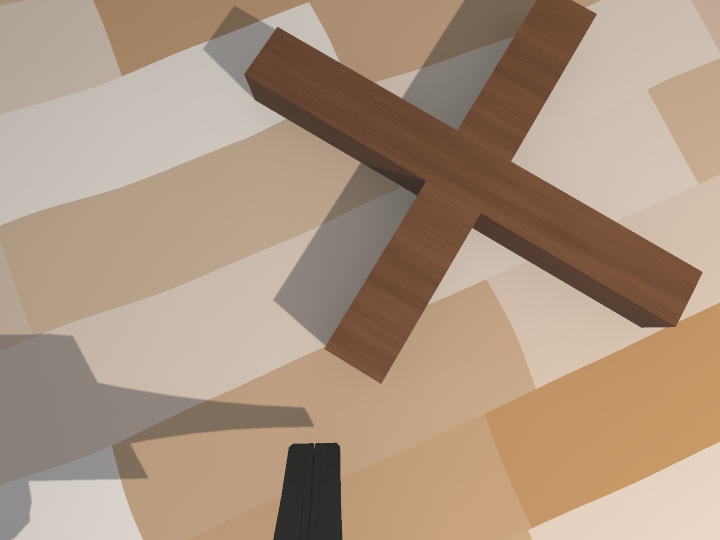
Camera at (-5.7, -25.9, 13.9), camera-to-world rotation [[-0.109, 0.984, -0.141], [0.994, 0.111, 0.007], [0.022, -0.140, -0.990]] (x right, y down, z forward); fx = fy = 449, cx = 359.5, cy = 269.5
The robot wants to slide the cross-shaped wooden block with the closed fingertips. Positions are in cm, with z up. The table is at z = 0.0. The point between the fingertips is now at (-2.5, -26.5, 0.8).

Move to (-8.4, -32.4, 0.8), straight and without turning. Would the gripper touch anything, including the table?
No.
